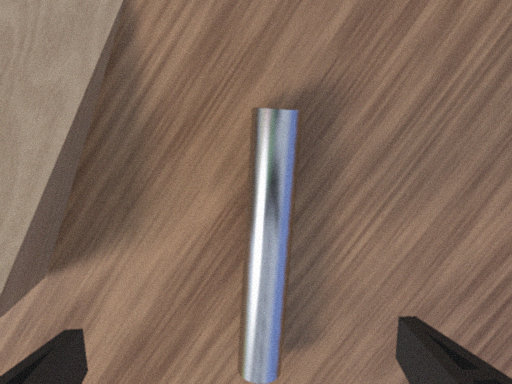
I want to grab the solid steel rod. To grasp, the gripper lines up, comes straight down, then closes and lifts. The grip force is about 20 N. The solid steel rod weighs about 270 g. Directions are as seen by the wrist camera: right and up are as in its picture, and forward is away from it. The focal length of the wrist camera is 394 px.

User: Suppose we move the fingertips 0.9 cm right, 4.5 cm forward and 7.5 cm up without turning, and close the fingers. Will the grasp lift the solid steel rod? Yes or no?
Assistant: Yes
